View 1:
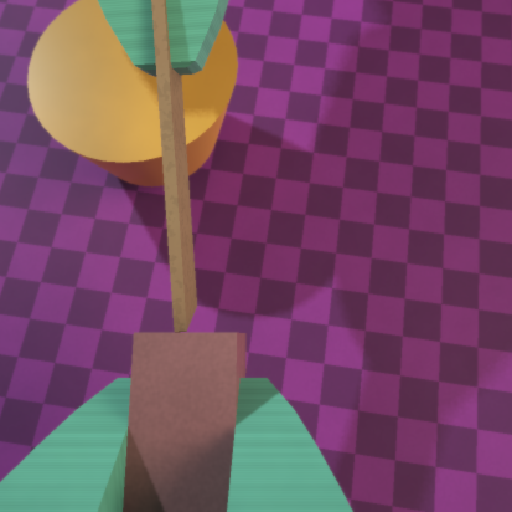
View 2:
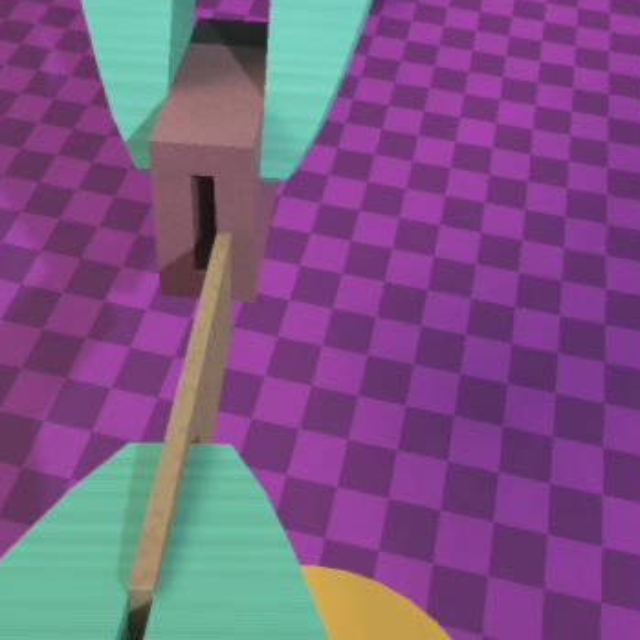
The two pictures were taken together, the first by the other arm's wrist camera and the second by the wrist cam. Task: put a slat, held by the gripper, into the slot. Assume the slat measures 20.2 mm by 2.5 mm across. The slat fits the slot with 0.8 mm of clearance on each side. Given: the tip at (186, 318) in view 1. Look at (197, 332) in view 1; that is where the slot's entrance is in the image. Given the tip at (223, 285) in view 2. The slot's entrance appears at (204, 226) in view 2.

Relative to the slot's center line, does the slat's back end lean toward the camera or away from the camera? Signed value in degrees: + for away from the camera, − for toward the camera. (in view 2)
-17
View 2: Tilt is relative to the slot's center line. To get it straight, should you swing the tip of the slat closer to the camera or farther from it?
closer
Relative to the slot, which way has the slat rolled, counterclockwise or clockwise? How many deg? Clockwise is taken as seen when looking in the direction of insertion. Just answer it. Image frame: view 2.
1° counterclockwise
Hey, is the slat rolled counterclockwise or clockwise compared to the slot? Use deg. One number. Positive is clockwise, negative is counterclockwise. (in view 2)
-1
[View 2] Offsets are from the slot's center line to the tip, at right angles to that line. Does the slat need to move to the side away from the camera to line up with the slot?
No
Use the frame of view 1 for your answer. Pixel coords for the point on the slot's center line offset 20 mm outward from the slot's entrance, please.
(200, 230)
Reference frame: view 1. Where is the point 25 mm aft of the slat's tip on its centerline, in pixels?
(178, 201)
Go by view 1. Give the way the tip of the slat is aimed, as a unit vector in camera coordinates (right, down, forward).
[0.07, 1.00, -0.01]
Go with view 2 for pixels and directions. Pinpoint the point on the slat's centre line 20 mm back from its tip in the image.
(211, 345)
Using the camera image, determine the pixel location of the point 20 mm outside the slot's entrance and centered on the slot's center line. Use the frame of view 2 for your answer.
(180, 308)
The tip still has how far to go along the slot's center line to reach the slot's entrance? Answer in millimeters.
3 mm
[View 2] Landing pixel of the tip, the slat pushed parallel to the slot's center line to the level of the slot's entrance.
(226, 273)
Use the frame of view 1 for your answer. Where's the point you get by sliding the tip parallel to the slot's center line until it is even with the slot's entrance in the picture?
(186, 333)
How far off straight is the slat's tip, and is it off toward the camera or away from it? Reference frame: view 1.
16°, away from the camera
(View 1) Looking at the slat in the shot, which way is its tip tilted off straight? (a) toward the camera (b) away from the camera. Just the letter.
b
